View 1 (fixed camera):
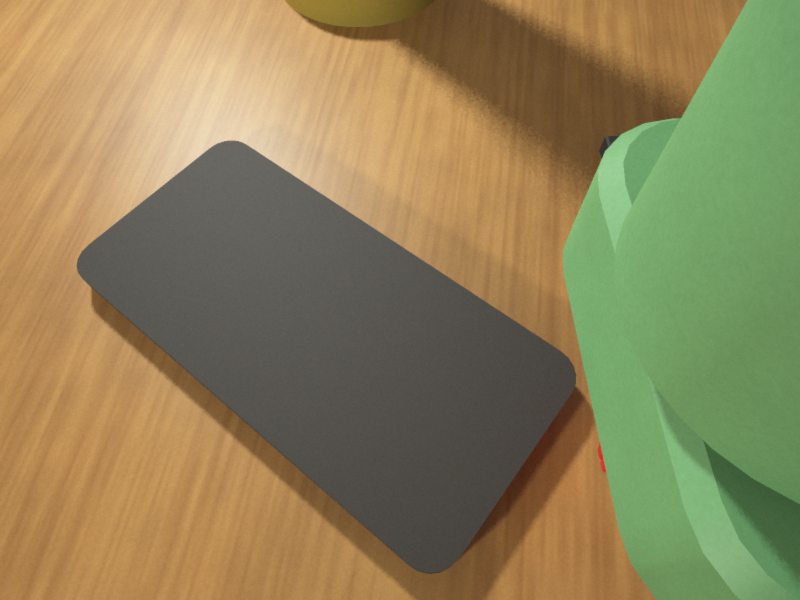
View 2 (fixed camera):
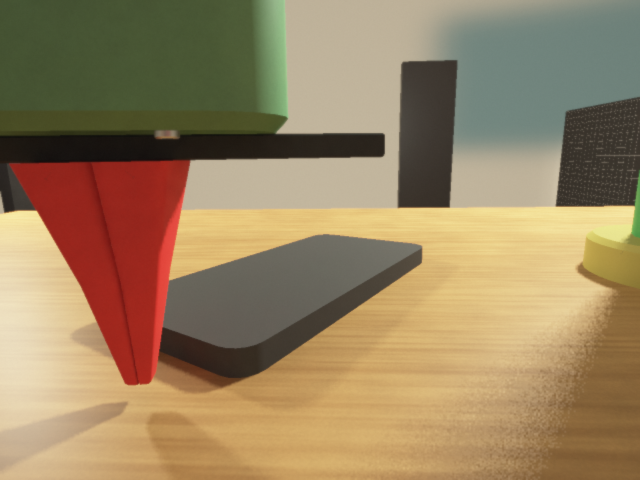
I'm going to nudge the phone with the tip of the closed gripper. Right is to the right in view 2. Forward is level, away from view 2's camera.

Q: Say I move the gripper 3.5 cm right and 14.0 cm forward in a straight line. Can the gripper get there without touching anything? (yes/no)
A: no
